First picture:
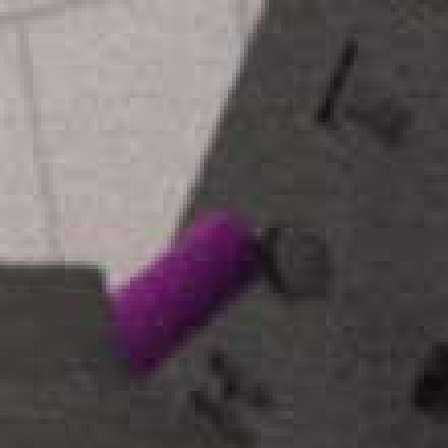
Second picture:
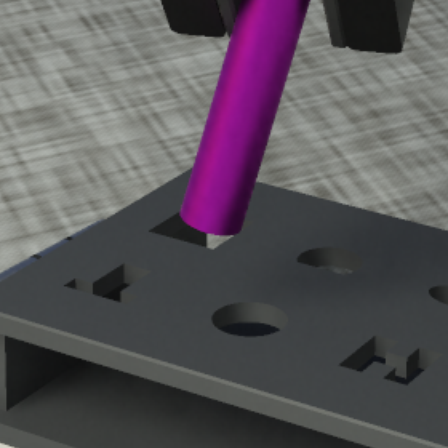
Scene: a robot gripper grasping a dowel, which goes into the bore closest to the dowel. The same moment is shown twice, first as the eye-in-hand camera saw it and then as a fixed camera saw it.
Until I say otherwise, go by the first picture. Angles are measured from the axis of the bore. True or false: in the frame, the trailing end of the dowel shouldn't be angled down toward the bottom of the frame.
True
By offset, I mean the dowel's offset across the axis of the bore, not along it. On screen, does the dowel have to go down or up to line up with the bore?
Down
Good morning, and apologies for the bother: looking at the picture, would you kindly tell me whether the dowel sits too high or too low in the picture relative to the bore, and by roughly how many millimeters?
Too high, by 4.7 mm
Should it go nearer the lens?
No
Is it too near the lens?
Yes
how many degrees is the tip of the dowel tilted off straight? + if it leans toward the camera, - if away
+6°
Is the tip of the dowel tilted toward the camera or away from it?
toward
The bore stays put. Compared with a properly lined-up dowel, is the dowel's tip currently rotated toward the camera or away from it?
The tip is rotated 6° toward the camera.
